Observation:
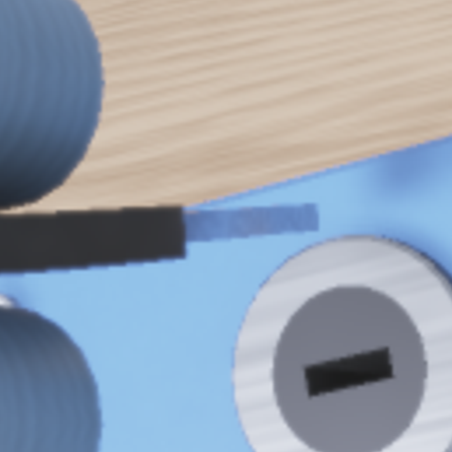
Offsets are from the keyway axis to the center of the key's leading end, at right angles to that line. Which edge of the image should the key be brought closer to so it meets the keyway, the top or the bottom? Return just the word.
bottom
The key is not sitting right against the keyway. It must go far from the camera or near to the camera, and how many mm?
Near to the camera, by 3 mm.
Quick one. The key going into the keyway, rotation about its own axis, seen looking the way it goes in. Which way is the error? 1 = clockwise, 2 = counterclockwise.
1
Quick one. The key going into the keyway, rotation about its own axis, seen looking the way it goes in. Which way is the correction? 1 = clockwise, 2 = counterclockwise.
2
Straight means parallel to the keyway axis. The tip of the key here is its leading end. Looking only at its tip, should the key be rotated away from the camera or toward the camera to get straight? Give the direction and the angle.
Toward the camera, 3°
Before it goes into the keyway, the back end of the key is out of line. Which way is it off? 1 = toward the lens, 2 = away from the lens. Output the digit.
1
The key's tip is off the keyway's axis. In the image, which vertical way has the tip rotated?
Up
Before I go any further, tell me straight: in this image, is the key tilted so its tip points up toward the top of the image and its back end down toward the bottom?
Yes
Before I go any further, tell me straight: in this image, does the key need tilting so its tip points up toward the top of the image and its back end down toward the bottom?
No
